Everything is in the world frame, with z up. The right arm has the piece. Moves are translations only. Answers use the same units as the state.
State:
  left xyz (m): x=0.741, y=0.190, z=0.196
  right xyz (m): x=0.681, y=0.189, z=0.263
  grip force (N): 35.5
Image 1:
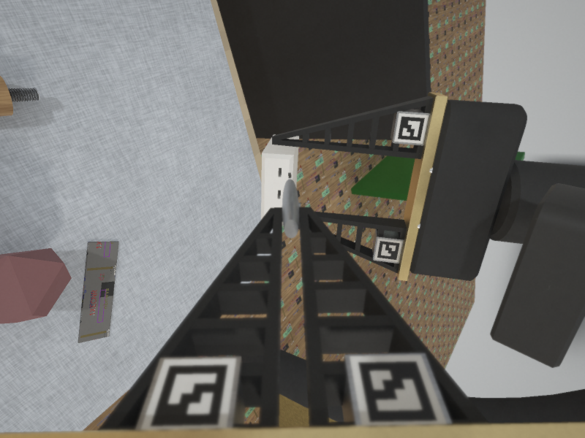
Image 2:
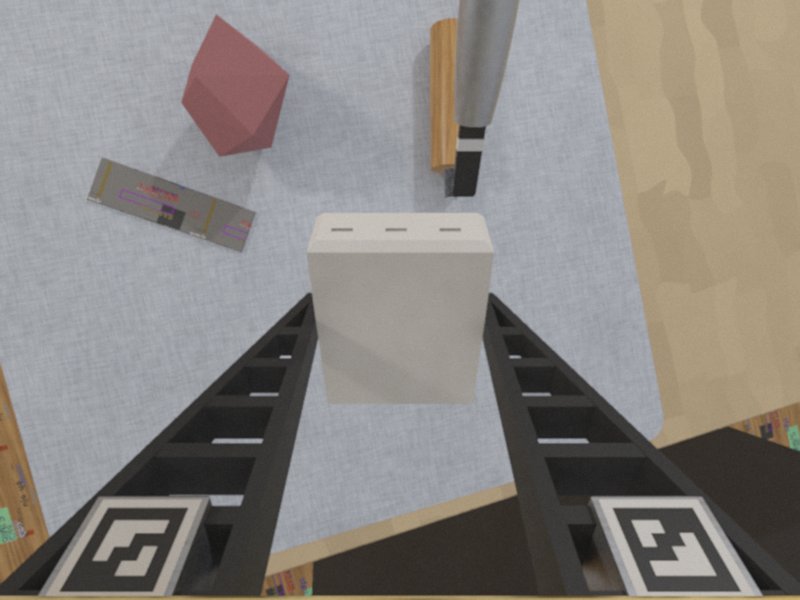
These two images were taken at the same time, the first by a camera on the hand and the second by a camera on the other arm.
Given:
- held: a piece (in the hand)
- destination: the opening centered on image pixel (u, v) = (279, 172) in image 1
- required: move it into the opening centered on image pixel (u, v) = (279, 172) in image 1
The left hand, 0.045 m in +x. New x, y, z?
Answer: x=0.786, y=0.190, z=0.196
